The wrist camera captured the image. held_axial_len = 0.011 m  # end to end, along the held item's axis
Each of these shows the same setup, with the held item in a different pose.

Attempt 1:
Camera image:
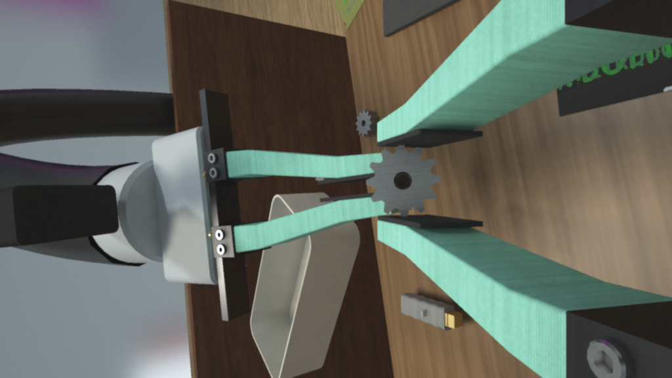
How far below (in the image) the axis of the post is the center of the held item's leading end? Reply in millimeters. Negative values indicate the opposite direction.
0.0

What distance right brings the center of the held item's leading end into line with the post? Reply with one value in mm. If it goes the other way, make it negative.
0.0

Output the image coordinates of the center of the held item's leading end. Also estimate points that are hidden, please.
(402, 181)

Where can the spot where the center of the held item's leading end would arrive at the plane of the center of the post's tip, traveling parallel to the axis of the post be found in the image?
(402, 181)

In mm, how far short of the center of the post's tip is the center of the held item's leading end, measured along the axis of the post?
Hard to tell from nearly end-on: probably 0 to 14 mm. A side view would help.

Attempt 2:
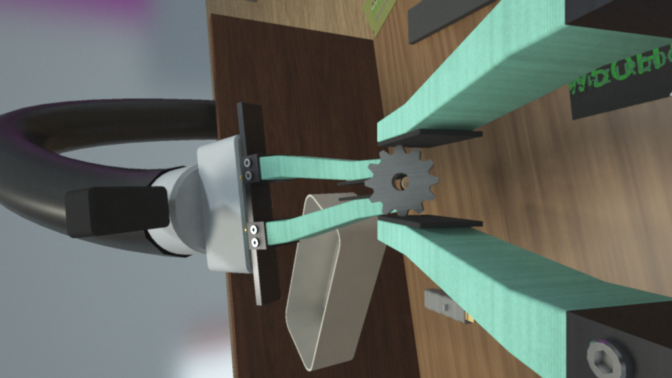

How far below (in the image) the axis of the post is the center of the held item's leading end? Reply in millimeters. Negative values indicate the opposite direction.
0.0

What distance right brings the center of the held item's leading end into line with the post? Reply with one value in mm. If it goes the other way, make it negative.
0.0

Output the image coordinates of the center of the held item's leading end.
(403, 182)

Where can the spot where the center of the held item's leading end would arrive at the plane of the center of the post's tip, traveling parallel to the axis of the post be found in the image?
(408, 183)

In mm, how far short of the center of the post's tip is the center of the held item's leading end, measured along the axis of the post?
Hard to tell from nearly end-on: probably 20 to 39 mm. A side view would help.

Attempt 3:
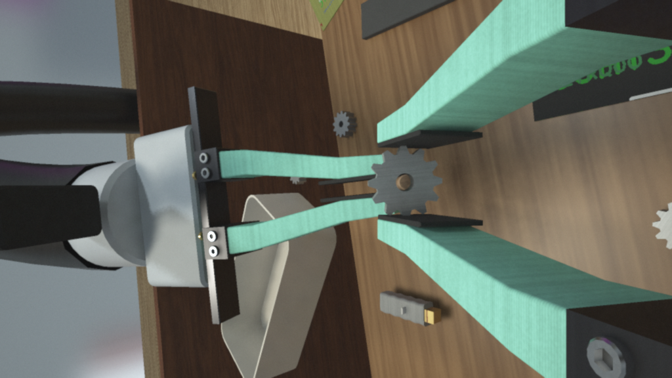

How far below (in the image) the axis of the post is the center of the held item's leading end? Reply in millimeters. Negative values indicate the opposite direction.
-0.1

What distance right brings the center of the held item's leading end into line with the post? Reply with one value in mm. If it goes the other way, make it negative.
2.3

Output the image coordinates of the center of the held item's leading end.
(402, 181)

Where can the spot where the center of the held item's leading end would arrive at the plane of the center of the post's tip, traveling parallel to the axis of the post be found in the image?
(400, 182)

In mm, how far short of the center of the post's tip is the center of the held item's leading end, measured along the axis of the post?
Hard to tell from nearly end-on: probably 2 to 19 mm. A side view would help.

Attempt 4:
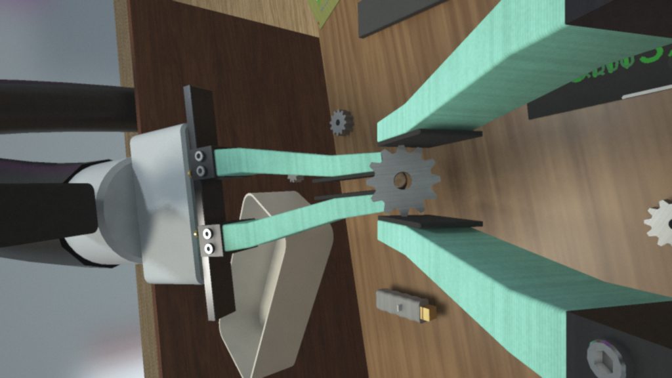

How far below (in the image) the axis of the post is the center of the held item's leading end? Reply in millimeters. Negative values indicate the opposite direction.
0.7

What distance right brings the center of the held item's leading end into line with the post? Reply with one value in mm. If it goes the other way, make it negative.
-0.9

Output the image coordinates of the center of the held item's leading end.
(402, 181)

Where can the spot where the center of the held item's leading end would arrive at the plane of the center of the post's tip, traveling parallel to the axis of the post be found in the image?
(401, 181)

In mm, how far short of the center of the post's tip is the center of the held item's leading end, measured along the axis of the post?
Hard to tell from nearly end-on: probably 3 to 21 mm. A side view would help.

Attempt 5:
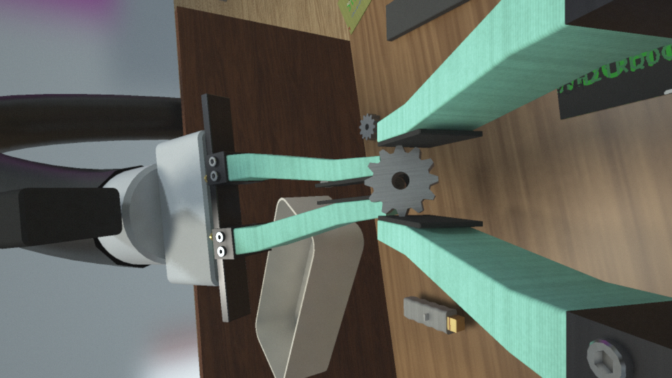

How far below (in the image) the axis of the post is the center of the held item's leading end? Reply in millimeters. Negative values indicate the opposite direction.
-0.8

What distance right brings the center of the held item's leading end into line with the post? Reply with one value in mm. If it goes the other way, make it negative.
-2.6

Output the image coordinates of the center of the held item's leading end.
(403, 182)

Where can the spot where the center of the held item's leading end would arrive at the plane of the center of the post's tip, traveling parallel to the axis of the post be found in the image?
(403, 182)

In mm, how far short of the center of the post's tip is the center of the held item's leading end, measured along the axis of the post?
Hard to tell from nearly end-on: probably 0 to 15 mm. A side view would help.
